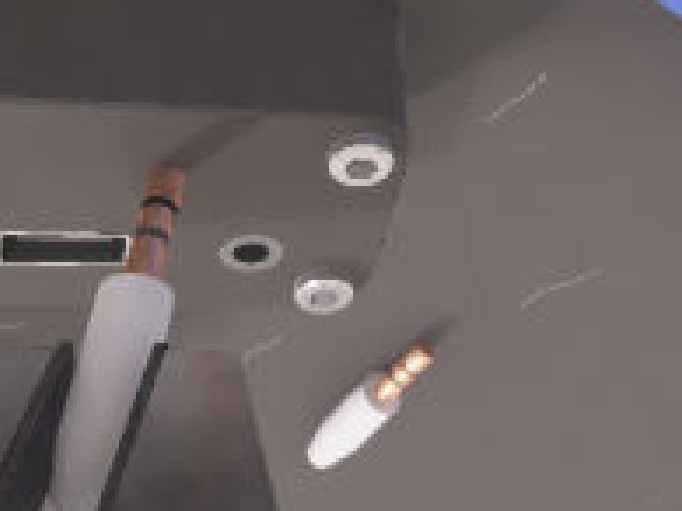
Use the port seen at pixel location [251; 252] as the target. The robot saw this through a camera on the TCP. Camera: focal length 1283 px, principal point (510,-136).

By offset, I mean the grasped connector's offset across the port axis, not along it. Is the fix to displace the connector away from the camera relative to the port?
Yes
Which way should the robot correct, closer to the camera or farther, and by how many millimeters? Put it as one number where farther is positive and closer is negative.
+15.0 mm
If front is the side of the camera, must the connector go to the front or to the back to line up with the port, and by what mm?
To the back, 15.0 mm.
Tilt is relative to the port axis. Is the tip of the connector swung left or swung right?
It's swung right.
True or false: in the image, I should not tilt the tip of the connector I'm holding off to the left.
False
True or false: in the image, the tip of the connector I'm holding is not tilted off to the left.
True
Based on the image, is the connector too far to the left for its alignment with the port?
Yes
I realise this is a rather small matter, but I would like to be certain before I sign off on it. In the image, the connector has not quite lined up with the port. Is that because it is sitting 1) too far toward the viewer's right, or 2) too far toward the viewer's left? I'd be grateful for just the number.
2
